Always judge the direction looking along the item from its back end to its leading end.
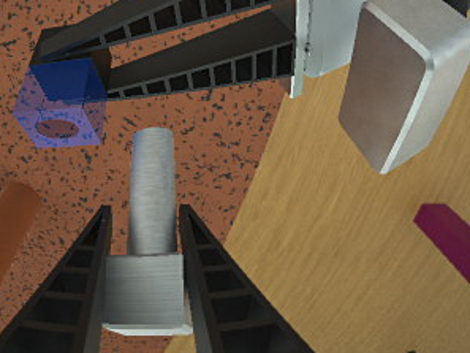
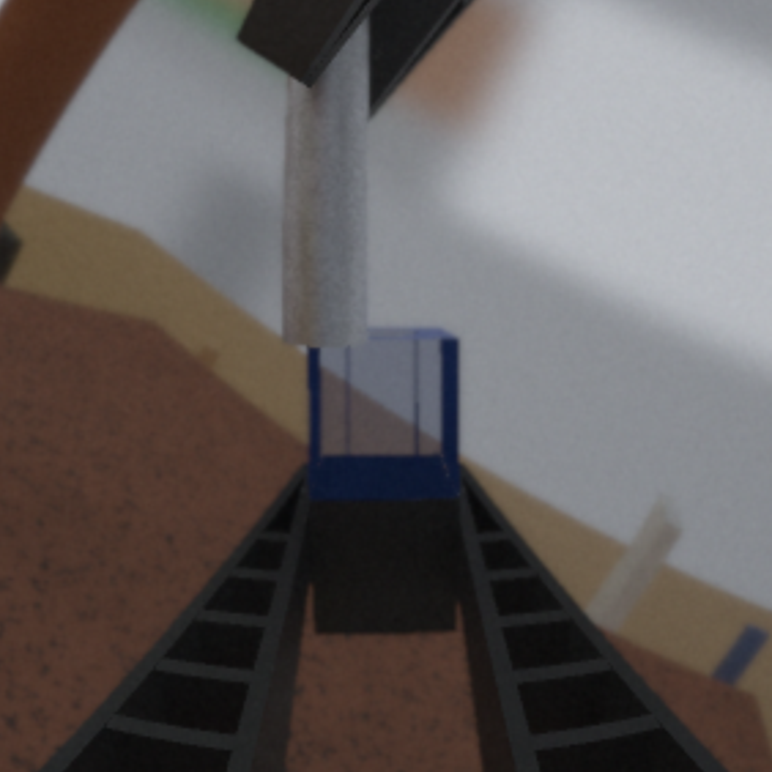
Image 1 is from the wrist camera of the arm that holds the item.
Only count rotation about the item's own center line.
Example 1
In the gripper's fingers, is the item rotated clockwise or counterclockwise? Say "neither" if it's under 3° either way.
Counterclockwise
